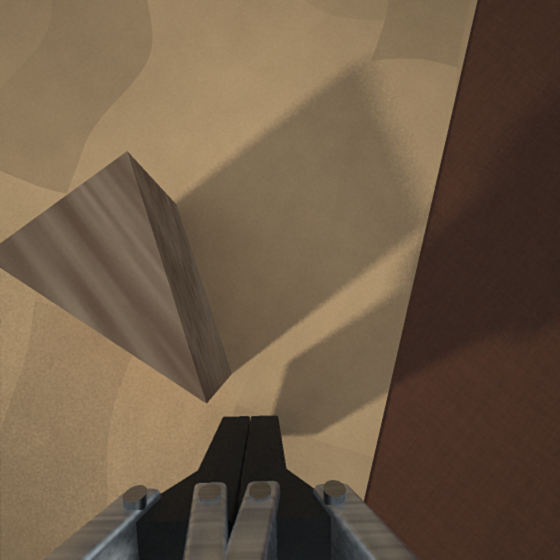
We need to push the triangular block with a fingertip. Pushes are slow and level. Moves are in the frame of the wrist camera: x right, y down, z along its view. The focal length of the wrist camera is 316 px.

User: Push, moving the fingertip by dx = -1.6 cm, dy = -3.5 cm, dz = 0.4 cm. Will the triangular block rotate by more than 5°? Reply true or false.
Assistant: true

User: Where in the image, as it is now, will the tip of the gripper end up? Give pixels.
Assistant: (204, 331)

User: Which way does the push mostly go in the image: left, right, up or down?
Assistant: up

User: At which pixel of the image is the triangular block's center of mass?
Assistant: (139, 276)

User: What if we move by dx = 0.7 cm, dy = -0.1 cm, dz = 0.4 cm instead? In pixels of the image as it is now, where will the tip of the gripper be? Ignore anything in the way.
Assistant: (273, 437)

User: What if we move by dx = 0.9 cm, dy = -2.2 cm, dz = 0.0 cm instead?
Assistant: (279, 374)

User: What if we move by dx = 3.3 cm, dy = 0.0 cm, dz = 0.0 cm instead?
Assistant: (356, 445)
